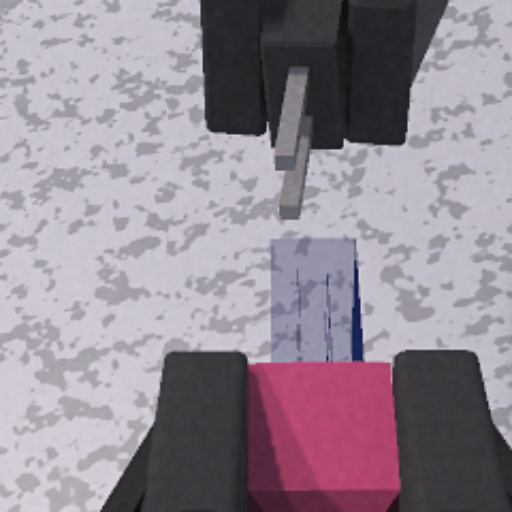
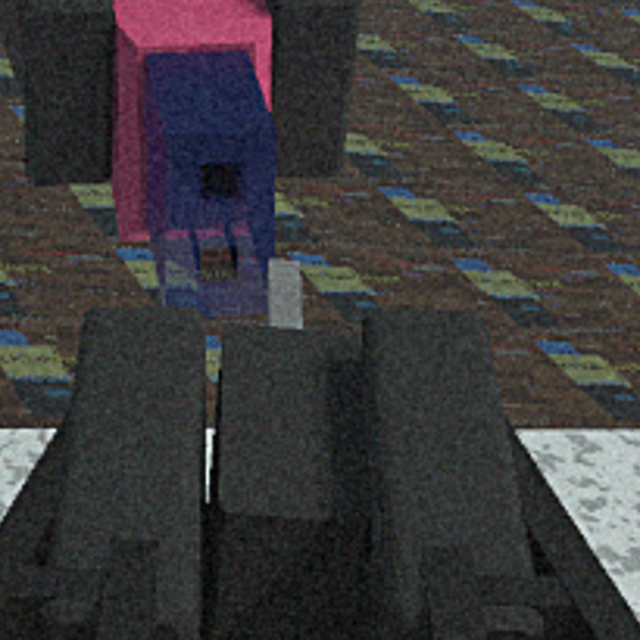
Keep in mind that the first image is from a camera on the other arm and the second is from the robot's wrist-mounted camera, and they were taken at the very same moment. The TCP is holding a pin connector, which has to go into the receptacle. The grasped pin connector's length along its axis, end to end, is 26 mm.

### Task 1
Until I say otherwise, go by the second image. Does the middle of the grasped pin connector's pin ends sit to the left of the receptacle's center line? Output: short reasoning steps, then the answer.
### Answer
Tip at (278, 319), receptacle at (220, 226)
Gap along the axis ≈ 11.1 mm
Pushed straight in, it lands at (249, 222)
Its miss has a component of 29.5 px to the right
Scale that way ≈ 18.48 px/mm
Offset = 29.5 / 18.48 = 1.6 mm
Final answer: no
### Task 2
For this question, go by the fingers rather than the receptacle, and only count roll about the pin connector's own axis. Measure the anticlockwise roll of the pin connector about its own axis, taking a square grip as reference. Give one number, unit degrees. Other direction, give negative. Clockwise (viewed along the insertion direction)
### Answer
-4
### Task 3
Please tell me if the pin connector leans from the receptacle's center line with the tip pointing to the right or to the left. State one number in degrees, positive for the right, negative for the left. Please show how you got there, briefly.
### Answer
Tip at (278, 319)
20 mm back along its center line: (282, 543)
If it were straight, that would be at (344, 542)
The difference has a component of 60.4 px to the left
At about 23.86 px/mm, that's 60.4 / 23.86 = 2.5 mm
Its tail end leans asin(2.5 / 20) = 7° that way, so its tip points to the right
Final answer: 7
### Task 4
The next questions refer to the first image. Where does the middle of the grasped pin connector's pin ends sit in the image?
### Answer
(286, 188)
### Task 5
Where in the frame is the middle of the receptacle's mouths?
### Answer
(311, 293)
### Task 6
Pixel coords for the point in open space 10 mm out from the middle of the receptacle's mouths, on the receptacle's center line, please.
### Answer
(308, 199)
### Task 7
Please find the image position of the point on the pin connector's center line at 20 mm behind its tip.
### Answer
(313, 32)
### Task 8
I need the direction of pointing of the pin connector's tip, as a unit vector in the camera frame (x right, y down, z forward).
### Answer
[-0.14, 0.72, -0.69]
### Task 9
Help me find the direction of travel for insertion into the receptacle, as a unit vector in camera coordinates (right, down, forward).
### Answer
[-0.01, 0.72, -0.69]
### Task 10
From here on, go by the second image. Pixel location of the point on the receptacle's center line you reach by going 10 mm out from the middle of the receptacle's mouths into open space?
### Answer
(243, 312)
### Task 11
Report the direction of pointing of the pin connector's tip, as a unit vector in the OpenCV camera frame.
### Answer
[0.04, -0.43, 0.90]
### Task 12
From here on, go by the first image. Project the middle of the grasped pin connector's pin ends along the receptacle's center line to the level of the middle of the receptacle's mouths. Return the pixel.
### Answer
(289, 291)
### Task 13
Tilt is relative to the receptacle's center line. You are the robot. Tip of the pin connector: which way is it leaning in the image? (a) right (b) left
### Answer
b
